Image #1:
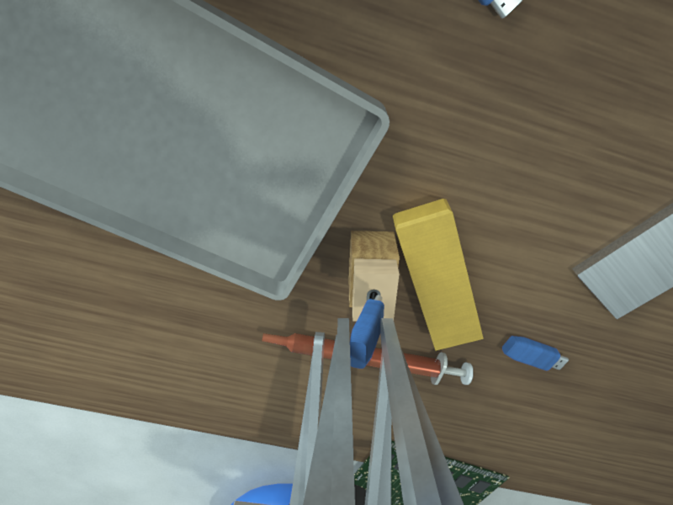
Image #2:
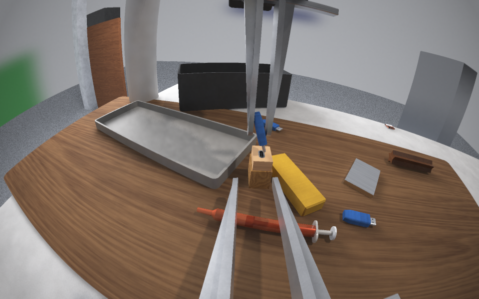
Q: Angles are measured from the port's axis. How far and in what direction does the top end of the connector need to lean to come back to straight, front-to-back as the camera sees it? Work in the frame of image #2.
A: 6° toward the camera
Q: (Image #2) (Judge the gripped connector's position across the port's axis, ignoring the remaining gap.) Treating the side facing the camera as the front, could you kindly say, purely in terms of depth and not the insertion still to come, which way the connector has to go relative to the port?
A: Toward the front
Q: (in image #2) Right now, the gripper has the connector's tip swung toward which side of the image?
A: Right
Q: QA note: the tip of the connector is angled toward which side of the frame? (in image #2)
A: Right
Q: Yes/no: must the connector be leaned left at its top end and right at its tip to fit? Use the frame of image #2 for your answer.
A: no
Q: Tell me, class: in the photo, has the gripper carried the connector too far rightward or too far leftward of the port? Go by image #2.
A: It has carried it too far rightward.
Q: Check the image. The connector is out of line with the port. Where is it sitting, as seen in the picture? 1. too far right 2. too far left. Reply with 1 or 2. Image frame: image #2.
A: 1
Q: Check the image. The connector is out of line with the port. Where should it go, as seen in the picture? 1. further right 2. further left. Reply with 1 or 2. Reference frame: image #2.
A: 2
